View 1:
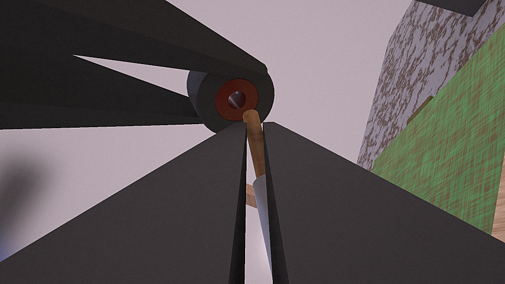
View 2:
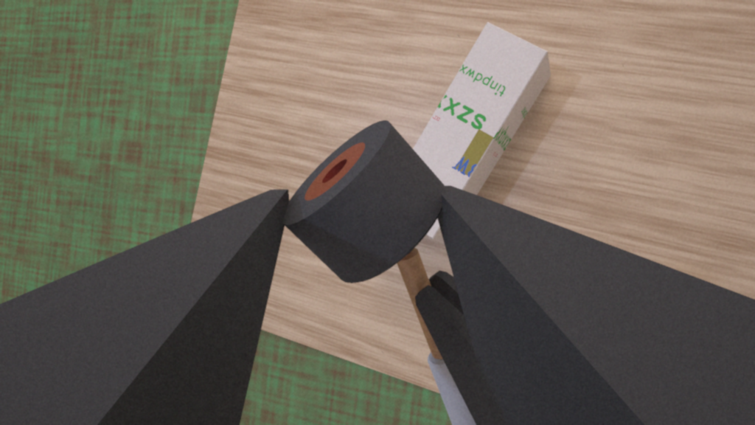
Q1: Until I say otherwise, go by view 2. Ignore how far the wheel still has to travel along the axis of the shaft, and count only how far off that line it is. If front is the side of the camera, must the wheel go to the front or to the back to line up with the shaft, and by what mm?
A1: To the back, 4 mm.

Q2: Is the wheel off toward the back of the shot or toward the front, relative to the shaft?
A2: Toward the front

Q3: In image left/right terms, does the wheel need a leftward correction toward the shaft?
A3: No

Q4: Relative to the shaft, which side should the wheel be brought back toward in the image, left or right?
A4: Right

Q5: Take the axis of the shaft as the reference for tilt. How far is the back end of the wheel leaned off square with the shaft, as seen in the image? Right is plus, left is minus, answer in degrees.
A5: -21°

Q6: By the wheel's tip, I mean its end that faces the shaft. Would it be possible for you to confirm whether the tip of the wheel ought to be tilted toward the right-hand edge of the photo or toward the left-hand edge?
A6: It ought to be tilted toward the left-hand edge.

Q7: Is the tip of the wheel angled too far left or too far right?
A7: Too far right
